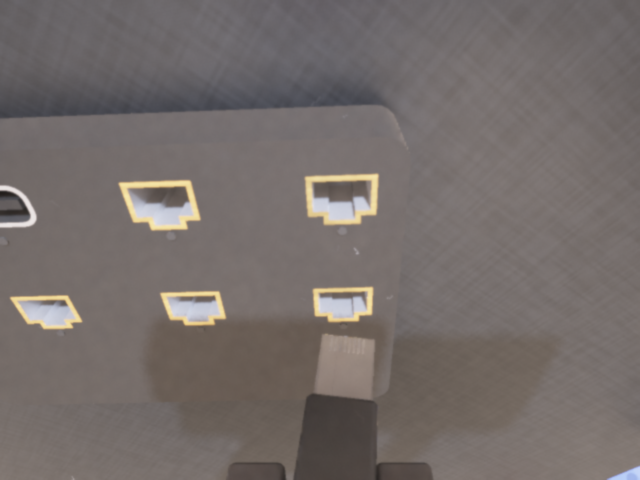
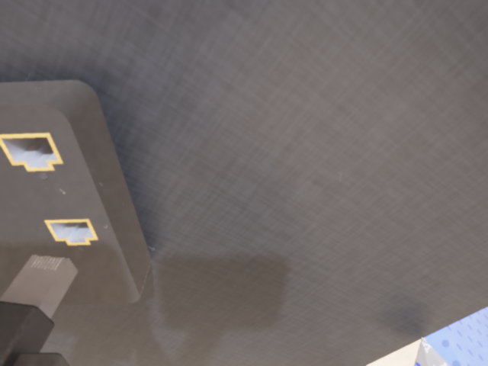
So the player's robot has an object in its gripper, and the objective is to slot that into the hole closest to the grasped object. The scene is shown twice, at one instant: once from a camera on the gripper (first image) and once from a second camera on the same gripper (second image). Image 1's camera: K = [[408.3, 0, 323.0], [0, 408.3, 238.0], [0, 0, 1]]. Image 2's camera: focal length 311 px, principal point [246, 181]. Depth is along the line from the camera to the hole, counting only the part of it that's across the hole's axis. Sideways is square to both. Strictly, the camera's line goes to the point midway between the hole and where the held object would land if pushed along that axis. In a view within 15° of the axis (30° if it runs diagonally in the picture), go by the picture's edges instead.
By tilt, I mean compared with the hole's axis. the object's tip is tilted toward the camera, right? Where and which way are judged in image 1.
yes
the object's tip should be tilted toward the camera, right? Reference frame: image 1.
no
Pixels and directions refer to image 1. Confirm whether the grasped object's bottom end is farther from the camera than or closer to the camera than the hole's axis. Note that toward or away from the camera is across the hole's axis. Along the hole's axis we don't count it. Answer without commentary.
Farther
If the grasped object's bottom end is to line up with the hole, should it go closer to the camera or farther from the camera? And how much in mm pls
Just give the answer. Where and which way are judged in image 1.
Closer, 1 mm
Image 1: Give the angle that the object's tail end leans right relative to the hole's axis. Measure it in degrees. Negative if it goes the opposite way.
-8
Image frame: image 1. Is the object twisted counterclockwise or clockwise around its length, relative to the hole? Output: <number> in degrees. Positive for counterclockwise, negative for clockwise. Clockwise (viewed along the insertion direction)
-2
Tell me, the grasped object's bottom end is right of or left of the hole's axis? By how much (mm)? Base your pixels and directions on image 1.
Right, 1 mm
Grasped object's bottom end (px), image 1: [347, 344]
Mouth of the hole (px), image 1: [343, 302]
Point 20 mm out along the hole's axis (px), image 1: [346, 370]
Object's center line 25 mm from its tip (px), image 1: [336, 463]
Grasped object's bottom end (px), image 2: [56, 262]
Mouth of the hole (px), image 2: [71, 230]
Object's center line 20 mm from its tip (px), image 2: [10, 331]
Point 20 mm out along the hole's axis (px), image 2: [39, 282]
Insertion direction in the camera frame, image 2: [0.00, -0.59, 0.81]
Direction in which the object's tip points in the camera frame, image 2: [0.13, -0.68, 0.72]
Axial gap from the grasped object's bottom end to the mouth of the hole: 13 mm
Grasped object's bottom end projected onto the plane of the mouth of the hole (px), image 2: [74, 232]
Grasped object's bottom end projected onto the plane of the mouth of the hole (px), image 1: [345, 304]
